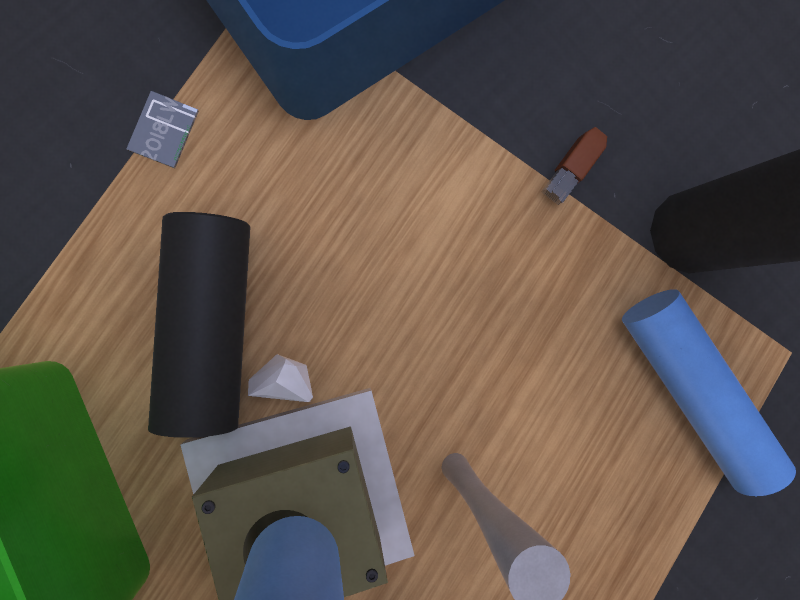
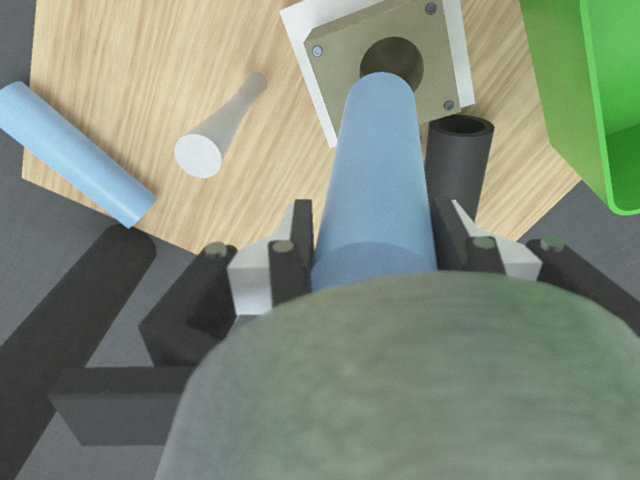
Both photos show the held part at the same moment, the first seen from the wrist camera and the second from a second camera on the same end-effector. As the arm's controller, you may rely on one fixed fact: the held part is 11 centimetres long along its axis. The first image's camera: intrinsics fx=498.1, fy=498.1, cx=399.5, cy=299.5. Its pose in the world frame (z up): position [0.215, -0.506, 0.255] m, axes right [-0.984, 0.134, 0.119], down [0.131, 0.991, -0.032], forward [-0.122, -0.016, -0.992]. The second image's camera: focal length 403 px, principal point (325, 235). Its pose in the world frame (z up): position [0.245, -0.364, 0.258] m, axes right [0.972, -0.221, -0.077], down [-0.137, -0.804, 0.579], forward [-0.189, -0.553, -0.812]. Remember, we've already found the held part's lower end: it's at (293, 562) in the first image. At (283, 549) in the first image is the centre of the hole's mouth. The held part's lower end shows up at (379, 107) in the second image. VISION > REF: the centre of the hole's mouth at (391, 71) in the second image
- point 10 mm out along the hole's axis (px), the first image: (280, 561)
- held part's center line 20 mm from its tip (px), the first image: (291, 589)
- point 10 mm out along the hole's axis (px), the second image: (392, 76)
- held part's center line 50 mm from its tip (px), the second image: (377, 164)
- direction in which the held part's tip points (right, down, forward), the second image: [0.12, -0.64, 0.76]
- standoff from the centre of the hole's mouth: 28.5 mm
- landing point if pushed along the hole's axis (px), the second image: (377, 89)
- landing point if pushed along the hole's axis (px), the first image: (300, 528)

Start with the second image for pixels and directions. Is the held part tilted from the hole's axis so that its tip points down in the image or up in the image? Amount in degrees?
up, 5°

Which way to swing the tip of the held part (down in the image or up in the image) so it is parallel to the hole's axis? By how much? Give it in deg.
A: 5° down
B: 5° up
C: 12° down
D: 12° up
A

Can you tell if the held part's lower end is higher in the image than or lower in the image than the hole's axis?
lower

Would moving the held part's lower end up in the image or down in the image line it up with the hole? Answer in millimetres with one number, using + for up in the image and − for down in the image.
8.7

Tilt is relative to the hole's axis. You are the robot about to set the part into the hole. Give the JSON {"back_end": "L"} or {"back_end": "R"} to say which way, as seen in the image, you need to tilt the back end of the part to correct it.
{"back_end": "R"}
